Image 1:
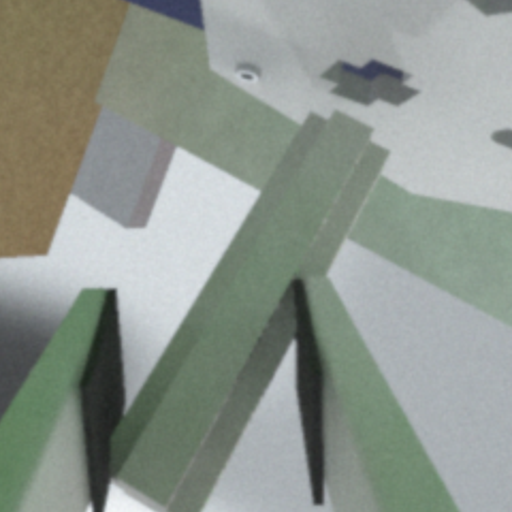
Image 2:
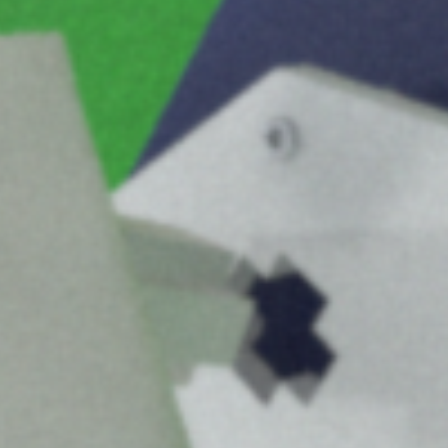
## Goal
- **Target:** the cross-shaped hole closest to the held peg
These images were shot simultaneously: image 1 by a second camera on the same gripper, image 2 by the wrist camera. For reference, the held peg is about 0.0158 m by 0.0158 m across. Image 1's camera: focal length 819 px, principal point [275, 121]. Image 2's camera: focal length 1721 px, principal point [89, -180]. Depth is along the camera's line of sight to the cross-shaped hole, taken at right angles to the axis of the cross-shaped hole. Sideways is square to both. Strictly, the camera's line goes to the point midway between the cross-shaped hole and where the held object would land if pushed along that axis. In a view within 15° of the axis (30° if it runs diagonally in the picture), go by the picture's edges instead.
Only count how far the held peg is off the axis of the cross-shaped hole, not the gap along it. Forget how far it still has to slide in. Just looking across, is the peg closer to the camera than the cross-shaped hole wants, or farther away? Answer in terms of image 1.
farther away

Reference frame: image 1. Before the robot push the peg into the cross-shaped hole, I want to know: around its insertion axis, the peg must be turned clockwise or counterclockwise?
Clockwise

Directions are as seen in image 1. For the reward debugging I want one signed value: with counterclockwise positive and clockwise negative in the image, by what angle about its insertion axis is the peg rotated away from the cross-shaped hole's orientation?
20.4°

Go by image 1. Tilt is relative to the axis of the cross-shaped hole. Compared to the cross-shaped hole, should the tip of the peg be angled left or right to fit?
Left.

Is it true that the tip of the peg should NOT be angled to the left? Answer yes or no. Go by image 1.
no

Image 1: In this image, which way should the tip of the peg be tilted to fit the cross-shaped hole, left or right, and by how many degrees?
Left, 16.8 degrees

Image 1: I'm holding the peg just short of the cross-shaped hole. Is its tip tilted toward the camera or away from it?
Away from the camera.

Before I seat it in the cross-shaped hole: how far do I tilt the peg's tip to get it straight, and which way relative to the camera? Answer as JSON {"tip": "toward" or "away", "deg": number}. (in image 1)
{"tip": "toward", "deg": 9.6}

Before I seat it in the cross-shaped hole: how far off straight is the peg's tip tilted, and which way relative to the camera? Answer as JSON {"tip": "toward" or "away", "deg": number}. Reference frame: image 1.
{"tip": "away", "deg": 9.6}

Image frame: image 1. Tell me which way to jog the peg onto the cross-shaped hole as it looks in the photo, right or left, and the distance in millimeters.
Right, 2.3 millimeters
